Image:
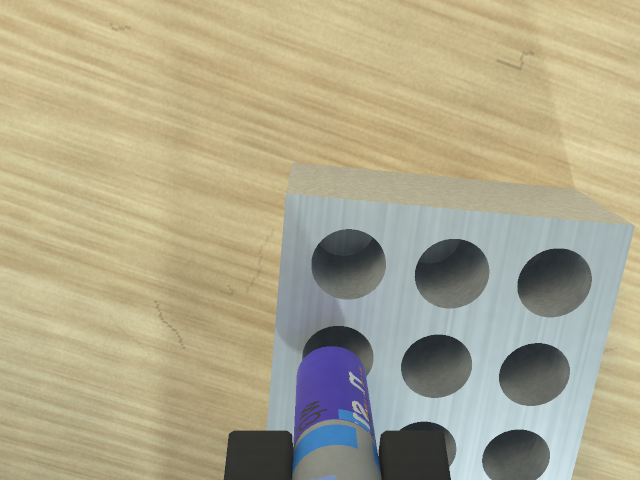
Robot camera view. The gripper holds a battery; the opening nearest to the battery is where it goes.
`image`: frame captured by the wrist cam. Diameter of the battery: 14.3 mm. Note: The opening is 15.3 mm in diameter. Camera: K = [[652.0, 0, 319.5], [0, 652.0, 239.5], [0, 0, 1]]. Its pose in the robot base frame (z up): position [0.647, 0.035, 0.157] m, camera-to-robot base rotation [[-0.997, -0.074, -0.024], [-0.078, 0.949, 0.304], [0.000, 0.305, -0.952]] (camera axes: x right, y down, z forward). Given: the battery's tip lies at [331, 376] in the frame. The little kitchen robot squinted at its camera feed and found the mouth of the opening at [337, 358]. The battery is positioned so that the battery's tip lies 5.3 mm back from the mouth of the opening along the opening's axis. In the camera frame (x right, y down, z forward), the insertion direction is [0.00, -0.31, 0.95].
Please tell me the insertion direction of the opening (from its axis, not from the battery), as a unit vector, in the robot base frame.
[0.00, 0.00, -1.00]

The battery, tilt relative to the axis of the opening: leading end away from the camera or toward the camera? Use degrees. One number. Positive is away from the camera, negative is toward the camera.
-0.3

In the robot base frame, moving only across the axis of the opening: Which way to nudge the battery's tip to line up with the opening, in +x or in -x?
-x

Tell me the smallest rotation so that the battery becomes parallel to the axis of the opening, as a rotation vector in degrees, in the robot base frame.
[0, 1, 0]

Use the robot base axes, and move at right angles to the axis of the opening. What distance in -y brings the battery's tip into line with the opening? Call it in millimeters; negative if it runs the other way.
1.5

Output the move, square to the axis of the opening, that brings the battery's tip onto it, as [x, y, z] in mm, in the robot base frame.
[-1.4, -1.5, 0.0]

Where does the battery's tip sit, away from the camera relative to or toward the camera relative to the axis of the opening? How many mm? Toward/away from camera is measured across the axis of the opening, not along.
away, 1.3 mm

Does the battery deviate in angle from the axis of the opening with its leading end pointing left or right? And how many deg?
left, 0.5 degrees

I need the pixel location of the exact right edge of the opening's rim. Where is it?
[373, 356]

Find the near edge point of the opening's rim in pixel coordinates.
[336, 325]

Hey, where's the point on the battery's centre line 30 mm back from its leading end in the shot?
[336, 470]

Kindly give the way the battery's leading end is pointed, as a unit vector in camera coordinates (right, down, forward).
[-0.01, -0.31, 0.95]

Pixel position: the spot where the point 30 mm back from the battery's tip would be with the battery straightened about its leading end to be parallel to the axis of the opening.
[334, 469]

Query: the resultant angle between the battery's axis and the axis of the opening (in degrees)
0.6 degrees
